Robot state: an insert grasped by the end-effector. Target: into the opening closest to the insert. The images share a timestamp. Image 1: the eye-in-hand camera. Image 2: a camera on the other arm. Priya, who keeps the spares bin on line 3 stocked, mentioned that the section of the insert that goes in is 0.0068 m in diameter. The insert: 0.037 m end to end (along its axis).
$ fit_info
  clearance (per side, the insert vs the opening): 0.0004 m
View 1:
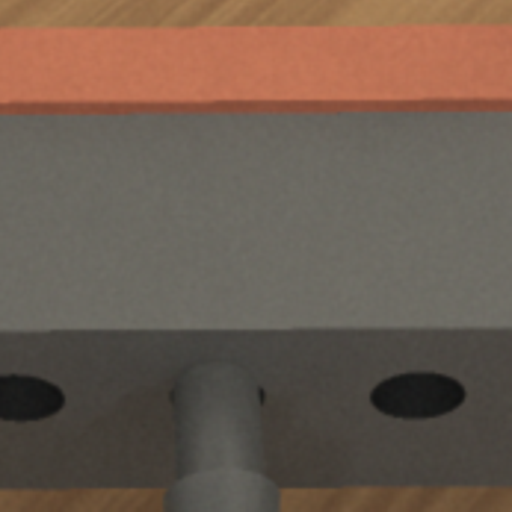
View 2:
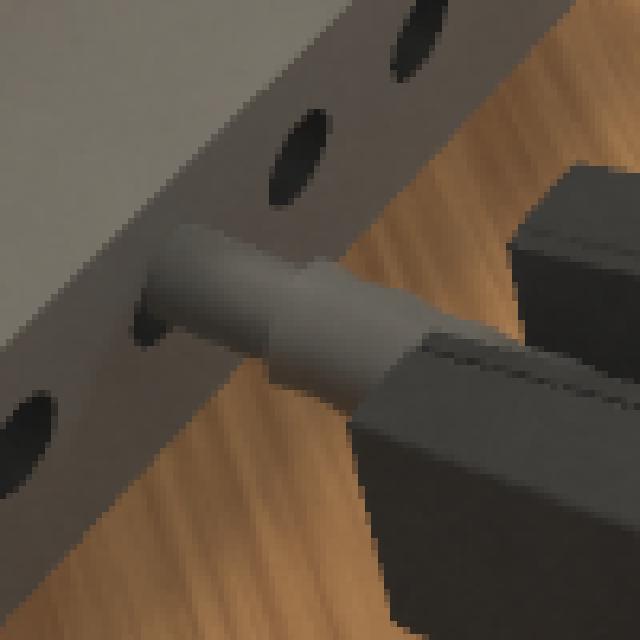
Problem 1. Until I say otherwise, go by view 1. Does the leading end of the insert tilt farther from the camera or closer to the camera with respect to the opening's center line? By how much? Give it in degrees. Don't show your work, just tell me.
Farther, 3°

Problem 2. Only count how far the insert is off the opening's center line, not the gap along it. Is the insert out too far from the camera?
No

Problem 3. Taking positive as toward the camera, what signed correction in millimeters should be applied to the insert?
-3 mm

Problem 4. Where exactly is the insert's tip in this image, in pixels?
(215, 384)

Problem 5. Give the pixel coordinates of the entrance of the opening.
(217, 397)

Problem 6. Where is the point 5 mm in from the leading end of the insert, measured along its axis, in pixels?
(218, 442)

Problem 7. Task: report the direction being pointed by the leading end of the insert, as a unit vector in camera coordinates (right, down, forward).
[-0.06, -0.65, 0.76]

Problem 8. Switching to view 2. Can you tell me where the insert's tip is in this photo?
(170, 269)

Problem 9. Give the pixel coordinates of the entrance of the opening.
(166, 295)

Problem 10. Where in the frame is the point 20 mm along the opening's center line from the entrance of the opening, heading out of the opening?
(422, 427)

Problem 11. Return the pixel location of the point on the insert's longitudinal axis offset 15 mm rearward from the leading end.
(370, 352)

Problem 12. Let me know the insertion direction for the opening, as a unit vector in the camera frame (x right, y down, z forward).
[-0.84, -0.42, 0.33]

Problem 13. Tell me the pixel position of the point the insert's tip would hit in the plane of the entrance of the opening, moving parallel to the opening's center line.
(165, 267)

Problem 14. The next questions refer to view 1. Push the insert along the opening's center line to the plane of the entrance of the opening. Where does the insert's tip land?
(215, 379)
